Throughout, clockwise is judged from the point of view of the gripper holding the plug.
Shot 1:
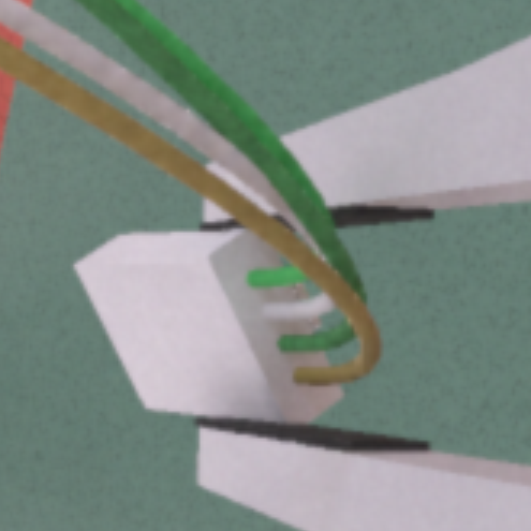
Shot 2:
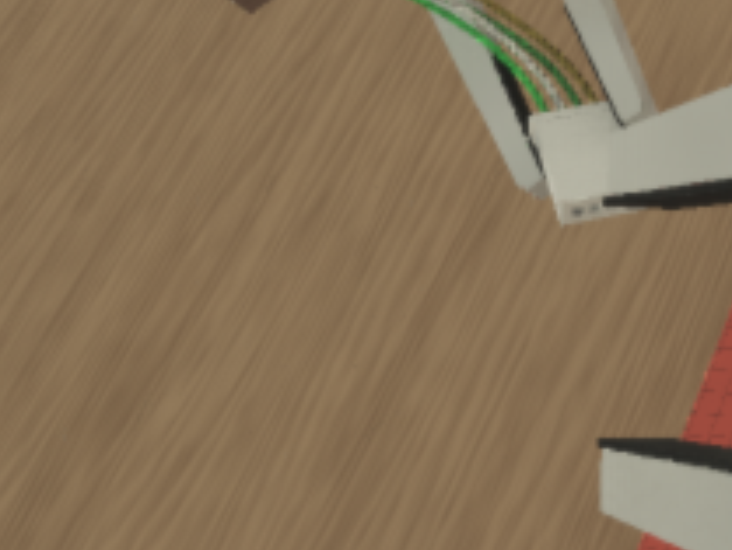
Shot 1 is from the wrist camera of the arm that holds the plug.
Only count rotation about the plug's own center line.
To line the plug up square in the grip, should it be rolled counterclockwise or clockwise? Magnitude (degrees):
32 degrees clockwise
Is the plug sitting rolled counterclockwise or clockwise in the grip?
counterclockwise
